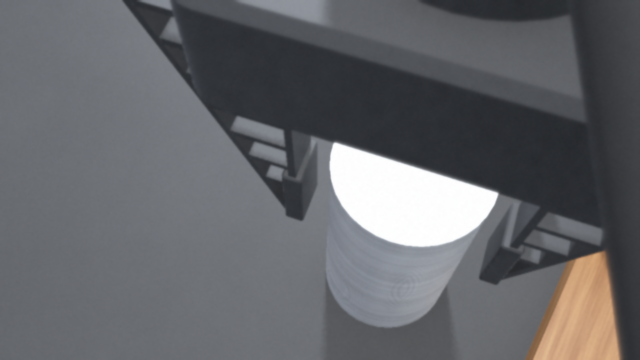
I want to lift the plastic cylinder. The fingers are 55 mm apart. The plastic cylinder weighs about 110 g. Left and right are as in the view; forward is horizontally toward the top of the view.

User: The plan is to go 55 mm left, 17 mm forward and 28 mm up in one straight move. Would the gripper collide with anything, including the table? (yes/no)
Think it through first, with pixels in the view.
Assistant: Path of the gripper's tip: (395, 230) to (205, 135)
Height above the table: 42 mm to 71 mm
After 7 mm, a finger hits the plastic cylinder at (467, 241).
Answer: yes
